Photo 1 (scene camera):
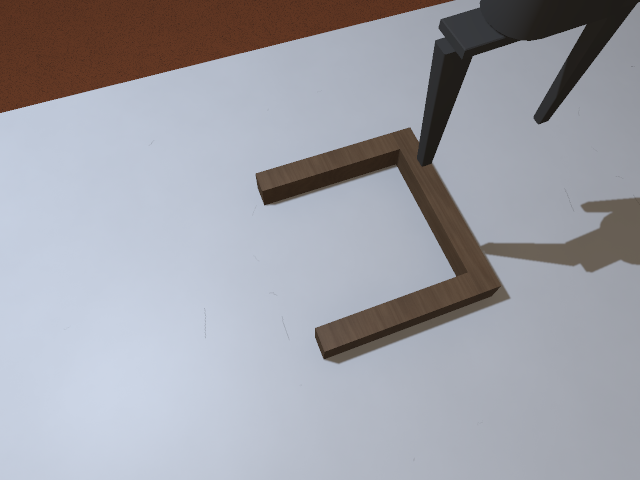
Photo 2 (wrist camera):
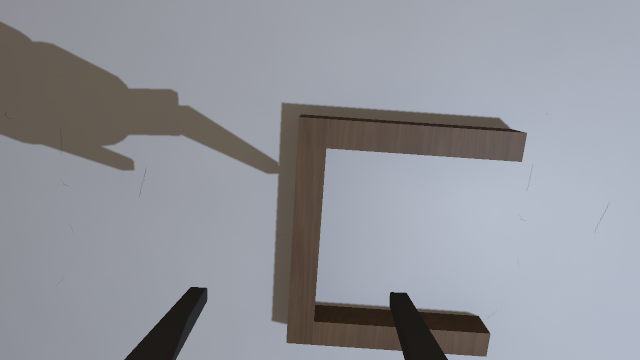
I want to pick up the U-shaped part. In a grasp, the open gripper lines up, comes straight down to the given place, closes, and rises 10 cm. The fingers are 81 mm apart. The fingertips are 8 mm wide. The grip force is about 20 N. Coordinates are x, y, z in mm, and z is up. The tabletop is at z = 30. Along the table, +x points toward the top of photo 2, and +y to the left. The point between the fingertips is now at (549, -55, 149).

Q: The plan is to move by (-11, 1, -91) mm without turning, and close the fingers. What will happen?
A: The fingers miss it, and close on air.
